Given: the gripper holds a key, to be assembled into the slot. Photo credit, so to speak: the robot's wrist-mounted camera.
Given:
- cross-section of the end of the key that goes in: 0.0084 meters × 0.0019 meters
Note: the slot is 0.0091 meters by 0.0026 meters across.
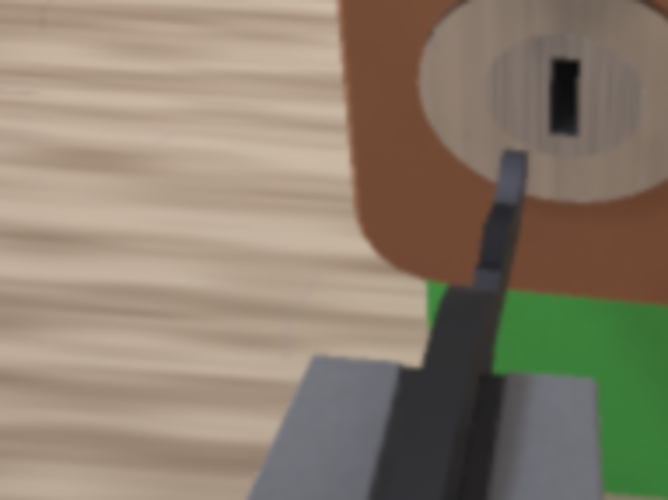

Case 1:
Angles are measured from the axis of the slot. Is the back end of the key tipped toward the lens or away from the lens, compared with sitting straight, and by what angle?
Toward the lens, 4°

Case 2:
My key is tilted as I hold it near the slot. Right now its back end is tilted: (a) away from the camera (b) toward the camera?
b

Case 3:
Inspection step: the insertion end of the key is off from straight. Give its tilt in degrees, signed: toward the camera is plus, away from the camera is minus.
-4°

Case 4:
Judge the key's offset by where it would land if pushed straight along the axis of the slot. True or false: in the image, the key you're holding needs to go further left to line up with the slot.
False

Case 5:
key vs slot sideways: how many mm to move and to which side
3 mm, right

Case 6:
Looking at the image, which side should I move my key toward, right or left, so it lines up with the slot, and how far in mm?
Right, 3 mm
